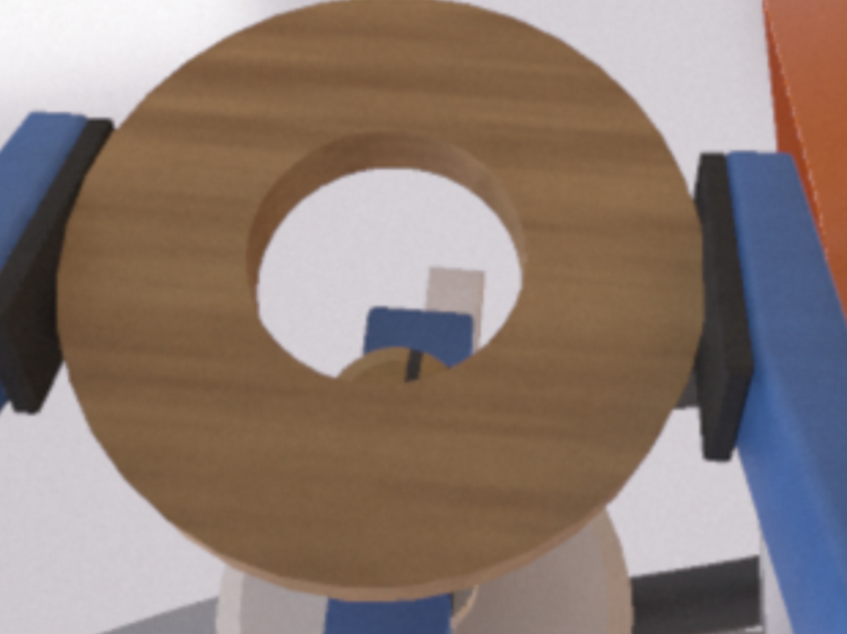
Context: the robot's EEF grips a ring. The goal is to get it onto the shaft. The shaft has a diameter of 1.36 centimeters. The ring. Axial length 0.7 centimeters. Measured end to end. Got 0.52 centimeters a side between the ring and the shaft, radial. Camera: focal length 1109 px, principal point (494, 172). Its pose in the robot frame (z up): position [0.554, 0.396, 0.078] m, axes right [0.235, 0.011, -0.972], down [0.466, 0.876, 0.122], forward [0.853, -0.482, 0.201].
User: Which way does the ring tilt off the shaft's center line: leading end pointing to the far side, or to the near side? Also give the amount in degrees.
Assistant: 0°
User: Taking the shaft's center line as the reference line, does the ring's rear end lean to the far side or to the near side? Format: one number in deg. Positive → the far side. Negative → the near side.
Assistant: 0
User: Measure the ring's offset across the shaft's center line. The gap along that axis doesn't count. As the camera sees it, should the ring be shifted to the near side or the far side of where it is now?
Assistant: the near side
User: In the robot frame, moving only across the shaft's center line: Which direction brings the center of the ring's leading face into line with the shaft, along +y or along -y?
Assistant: +y
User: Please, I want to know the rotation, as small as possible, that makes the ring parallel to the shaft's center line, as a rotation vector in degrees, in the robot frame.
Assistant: [0, 0, 0]
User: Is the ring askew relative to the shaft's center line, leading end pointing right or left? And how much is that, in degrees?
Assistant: 0°
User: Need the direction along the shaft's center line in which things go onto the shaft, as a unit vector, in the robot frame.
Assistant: [0.96, 0.00, 0.26]
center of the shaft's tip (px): (393, 412)
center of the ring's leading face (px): (390, 282)
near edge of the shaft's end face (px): (400, 465)
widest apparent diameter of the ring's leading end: 609 px
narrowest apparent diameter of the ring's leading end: 558 px
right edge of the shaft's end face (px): (446, 403)
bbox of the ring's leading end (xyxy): [84, 38, 687, 601]
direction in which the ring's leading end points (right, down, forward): [-0.03, 0.49, 0.87]
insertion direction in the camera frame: [-0.03, 0.48, 0.88]
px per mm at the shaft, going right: 11.4
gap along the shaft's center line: 2.0 mm
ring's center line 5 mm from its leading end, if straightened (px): (387, 260)
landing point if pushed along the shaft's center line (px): (391, 291)
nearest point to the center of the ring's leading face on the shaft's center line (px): (392, 405)
